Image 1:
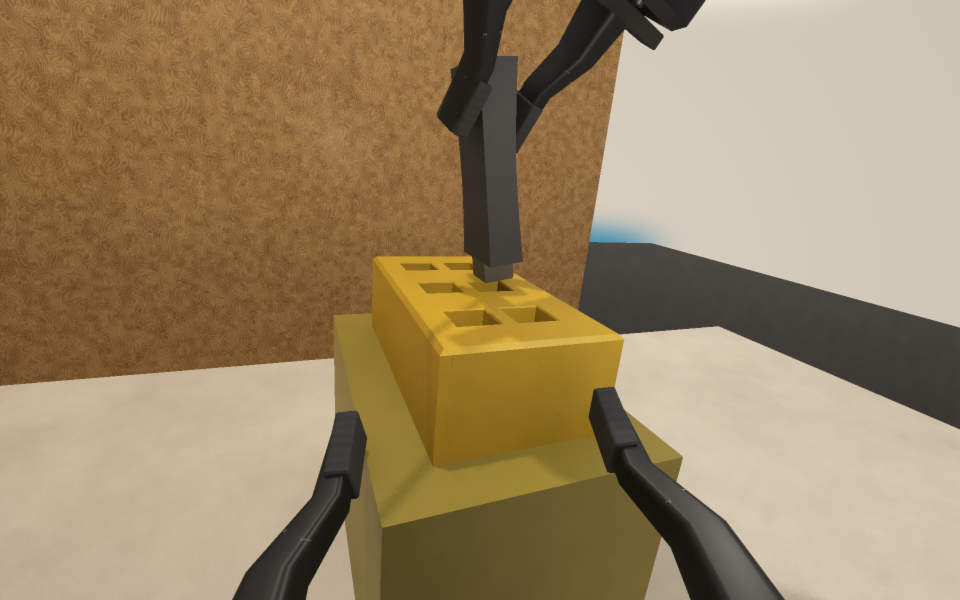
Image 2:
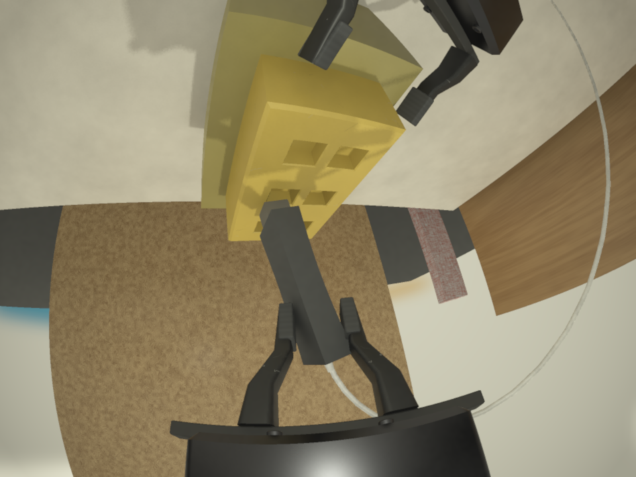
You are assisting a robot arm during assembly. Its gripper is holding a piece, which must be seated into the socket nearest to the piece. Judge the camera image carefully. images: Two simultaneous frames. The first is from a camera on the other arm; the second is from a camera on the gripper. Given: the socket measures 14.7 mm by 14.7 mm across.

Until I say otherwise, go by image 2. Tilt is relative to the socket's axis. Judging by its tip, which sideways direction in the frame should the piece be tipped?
Right
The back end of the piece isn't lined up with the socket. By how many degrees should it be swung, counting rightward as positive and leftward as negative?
-9°
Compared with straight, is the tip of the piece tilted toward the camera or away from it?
The tip is tilted 3° toward the camera.
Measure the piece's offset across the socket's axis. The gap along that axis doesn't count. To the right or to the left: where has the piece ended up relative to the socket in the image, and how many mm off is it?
To the left, 5.7 mm
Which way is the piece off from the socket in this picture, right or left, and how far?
Left, 5.7 mm
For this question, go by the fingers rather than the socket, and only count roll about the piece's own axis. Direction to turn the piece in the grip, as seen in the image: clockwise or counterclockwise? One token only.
counterclockwise
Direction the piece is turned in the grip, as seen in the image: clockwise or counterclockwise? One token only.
clockwise
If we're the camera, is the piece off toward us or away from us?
away from us
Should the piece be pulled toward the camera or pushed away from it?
pulled
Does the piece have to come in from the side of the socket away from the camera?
Yes
